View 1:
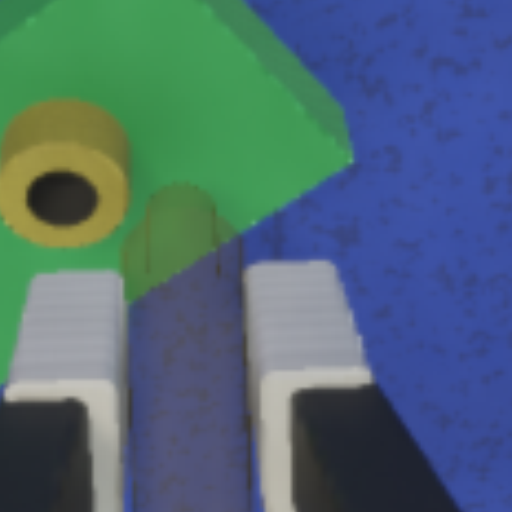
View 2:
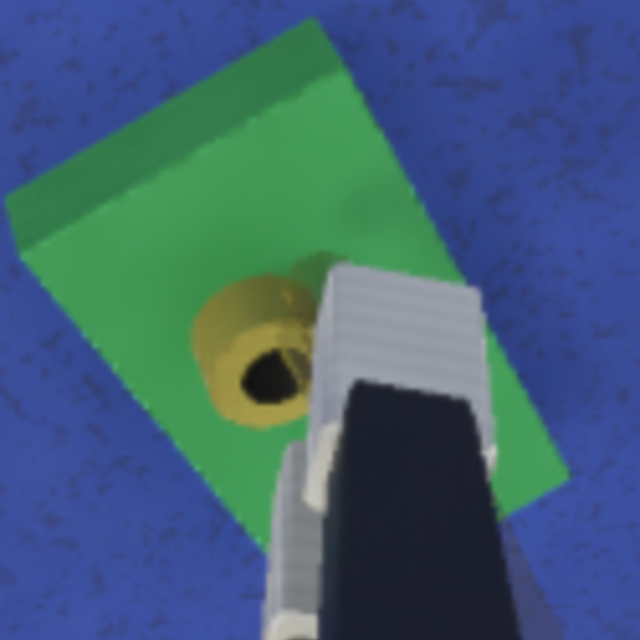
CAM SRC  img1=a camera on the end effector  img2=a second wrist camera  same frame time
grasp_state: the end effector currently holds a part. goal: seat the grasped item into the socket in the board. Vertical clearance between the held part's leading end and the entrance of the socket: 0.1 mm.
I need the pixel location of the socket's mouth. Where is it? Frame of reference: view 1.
[62, 199]

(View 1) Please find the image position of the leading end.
[180, 209]

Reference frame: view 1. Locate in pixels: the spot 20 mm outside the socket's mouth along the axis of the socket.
[52, 326]

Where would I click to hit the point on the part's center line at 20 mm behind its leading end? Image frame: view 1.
[186, 336]

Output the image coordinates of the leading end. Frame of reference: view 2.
[318, 280]

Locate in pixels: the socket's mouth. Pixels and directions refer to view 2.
[276, 376]

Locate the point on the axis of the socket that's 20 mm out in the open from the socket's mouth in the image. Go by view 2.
[331, 502]

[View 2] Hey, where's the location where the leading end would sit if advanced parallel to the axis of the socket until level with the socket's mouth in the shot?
[317, 279]

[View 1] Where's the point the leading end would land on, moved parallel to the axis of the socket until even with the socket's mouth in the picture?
[180, 208]

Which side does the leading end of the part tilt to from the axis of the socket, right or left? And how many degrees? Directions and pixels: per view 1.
0 degrees

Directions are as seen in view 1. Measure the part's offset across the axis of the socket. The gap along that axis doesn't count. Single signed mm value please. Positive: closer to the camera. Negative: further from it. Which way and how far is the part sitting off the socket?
-1.2
